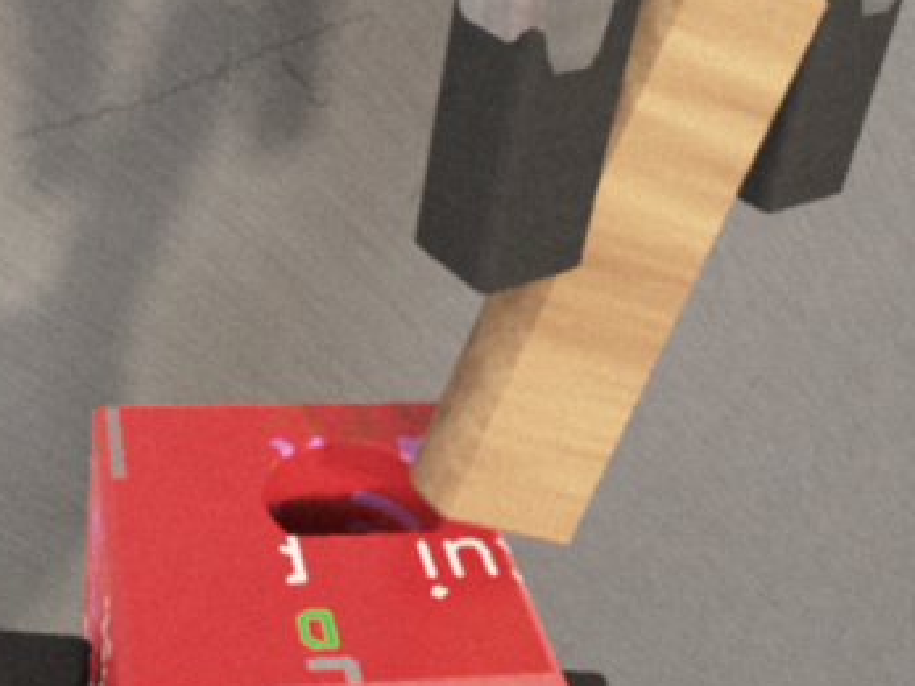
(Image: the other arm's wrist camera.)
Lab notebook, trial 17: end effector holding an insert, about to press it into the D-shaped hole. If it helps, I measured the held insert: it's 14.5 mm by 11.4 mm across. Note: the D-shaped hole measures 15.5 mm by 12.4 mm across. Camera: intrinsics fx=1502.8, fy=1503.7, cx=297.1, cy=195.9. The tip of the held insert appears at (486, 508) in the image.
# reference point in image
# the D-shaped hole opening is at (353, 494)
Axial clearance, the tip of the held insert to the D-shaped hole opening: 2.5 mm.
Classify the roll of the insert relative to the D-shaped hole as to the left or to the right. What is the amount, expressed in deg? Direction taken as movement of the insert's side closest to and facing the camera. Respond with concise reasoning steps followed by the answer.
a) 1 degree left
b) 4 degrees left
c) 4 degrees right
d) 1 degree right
Across its tip, its midline runs from (418, 493) to (551, 524)
Matched to the D-shaped hole, that would run from (416, 490) to (554, 527)
So it's rolled about 4° to the right
Answer: c
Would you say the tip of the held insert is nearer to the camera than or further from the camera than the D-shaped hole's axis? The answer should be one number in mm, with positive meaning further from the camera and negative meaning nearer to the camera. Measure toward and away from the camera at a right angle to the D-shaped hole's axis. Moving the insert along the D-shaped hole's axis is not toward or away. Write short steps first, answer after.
Tip at (486, 508), D-shaped hole at (353, 494)
Gap along the axis ≈ 2.5 mm
Pushed straight in, it lands at (481, 532)
Its miss has a component of 10.2 px nearer to the camera
Scale that way ≈ 7.5 px/mm
Offset = 10.2 / 7.5 = 1.4 mm
Answer: -1.4
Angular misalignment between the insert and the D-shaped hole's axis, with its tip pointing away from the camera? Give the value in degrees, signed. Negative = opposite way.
-17
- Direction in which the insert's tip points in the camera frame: [-0.37, 0.90, 0.21]
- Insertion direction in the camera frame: [-0.11, 0.88, 0.47]
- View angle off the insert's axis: 70 degrees
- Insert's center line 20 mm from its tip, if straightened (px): (529, 308)
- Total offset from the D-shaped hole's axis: 11.4 mm
